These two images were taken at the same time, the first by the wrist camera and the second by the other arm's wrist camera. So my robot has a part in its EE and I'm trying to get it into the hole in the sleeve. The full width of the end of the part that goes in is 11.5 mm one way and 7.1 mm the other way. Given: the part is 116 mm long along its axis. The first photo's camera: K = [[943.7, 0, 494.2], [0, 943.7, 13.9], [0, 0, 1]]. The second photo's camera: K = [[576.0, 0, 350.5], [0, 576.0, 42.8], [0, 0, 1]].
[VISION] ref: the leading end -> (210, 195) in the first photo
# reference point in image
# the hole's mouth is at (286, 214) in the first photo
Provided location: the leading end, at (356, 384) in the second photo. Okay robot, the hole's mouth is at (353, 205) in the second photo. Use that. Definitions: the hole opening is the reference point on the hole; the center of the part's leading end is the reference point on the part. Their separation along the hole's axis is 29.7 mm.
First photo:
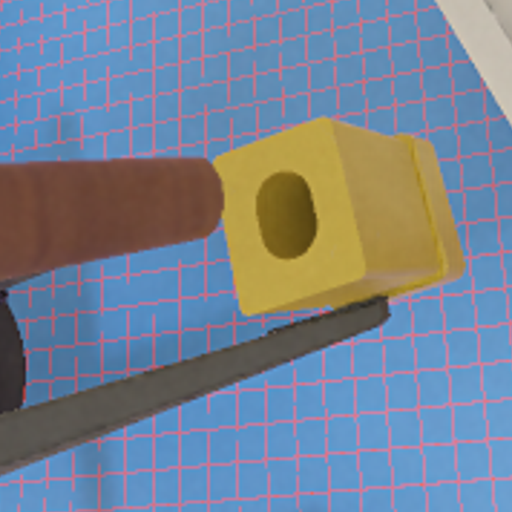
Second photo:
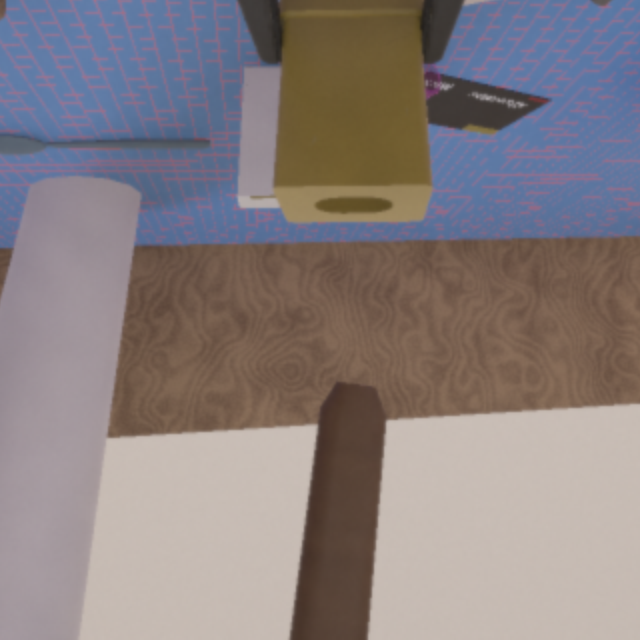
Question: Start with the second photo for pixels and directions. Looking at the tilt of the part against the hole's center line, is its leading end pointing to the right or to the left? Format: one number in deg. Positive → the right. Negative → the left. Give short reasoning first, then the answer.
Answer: Leading end at (356, 384)
20 mm back along its center line: (340, 531)
If it were straight, that would be at (357, 534)
The difference has a component of 17.2 px to the left
At about 6.43 px/mm, that's 17.2 / 6.43 = 2.7 mm
Its tail end leans asin(2.7 / 20) = 8° that way, so its leading end points to the right
Answer: +8
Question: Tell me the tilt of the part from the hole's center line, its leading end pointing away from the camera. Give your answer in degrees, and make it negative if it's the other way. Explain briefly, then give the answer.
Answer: Leading end at (356, 384)
20 mm back along its center line: (340, 531)
If it were straight, that would be at (357, 534)
The difference has a component of 1.2 px further from the camera
At about 1.28 px/mm, that's 1.2 / 1.28 = 0.9 mm
Its tail end leans asin(0.9 / 20) = 3° that way, so its leading end points nearer to the camera
Answer: -3
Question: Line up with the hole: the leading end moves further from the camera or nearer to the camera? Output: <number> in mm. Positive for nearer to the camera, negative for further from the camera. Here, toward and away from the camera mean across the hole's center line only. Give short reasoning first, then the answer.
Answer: The second photo: leading end at (356, 384), hole at (353, 205)
The first photo: leading end at (210, 195), hole at (286, 214)
Let g be the gap along the axis, d the offset away from the second photo's camera, and s the offset to the right in the second photo
s ≈ 0.3 mm
In the second photo it looks 29.8 mm out along the axis: 0.96 g + 0.27 d = 29.8
In the first photo it looks 10.9 mm out along the axis: 0.48 g - 0.82 d + 0.31 s = 10.9
Solving: g = 29.8 mm, d = 4.3 mm
Answer: +4.3
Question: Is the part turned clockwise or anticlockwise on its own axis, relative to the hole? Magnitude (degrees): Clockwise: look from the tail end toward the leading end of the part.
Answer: clockwise, 11 degrees
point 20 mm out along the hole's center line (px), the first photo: (222, 209)
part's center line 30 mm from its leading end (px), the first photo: (77, 211)
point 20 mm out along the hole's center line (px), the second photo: (354, 319)
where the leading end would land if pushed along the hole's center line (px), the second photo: (355, 211)
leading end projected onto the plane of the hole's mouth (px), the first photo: (307, 205)
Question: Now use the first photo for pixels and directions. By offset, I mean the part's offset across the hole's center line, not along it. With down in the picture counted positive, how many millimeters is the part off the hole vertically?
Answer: -1.8 mm
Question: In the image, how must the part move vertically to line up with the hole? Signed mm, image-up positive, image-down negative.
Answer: -1.8 mm
